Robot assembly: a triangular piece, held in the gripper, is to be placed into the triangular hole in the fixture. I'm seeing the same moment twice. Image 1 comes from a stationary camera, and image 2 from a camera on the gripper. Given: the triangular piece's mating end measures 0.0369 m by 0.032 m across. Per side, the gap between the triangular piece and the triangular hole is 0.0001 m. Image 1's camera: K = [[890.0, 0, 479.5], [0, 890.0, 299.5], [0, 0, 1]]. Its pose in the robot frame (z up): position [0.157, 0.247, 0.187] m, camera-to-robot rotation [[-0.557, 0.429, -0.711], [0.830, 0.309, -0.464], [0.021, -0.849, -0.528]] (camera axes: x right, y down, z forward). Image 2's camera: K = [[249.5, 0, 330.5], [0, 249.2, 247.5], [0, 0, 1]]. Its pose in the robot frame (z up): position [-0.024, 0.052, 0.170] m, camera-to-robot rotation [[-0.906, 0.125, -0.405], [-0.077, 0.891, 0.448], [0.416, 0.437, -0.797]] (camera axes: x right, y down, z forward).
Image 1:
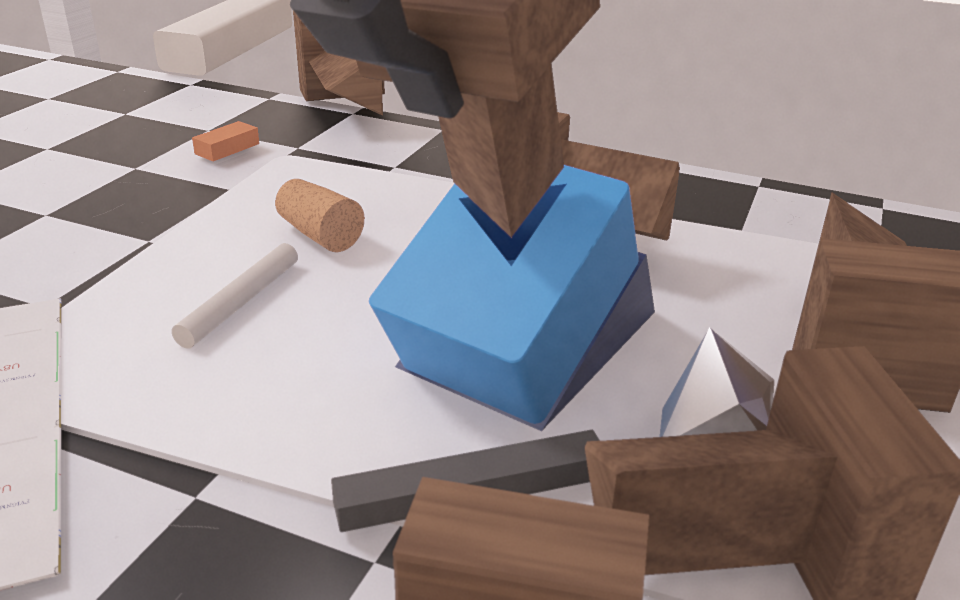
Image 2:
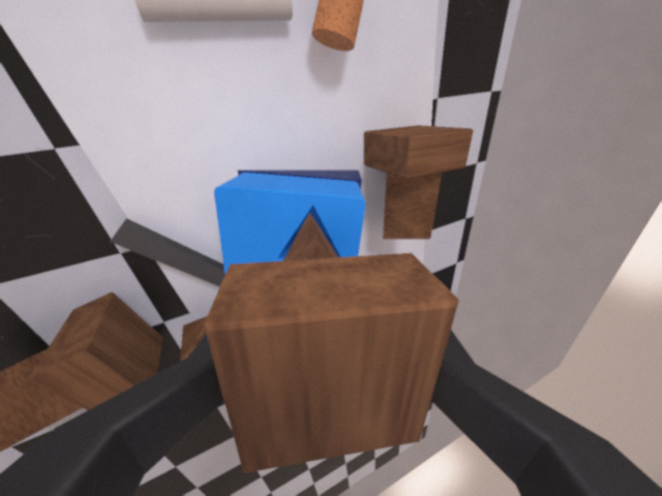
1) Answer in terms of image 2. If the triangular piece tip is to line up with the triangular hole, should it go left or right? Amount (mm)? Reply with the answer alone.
0.6 mm left
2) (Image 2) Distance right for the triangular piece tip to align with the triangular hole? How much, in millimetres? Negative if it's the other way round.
-0.6
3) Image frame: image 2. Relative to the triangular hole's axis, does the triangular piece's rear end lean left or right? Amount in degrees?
9° right
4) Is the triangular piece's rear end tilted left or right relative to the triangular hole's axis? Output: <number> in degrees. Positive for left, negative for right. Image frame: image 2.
-9
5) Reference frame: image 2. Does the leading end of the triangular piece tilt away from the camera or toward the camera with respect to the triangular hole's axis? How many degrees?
3° away
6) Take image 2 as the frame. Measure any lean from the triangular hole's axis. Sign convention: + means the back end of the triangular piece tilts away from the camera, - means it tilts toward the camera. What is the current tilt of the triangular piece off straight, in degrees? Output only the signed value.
-3
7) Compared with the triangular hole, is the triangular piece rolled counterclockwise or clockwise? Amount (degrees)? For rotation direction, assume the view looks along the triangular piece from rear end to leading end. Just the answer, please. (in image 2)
4° counterclockwise
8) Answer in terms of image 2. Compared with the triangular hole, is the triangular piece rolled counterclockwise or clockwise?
Counterclockwise
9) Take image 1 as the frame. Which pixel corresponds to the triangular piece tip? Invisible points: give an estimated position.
(509, 197)
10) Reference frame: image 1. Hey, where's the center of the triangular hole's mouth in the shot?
(511, 215)
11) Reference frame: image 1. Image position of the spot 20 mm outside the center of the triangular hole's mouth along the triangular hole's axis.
(499, 173)
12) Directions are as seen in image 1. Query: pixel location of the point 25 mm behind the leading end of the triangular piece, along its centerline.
(498, 132)
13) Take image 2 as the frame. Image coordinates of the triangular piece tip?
(310, 252)
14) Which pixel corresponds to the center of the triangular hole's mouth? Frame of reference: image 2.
(311, 243)
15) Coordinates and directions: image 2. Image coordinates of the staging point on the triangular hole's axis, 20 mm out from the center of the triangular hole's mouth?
(307, 261)
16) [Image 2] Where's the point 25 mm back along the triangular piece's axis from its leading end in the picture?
(315, 277)
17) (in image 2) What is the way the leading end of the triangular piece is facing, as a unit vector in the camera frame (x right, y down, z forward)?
[-0.16, -0.42, 0.89]
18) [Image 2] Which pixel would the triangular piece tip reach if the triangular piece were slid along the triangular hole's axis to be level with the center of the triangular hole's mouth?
(312, 244)
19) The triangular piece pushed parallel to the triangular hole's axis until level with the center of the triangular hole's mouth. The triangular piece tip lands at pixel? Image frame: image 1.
(514, 215)
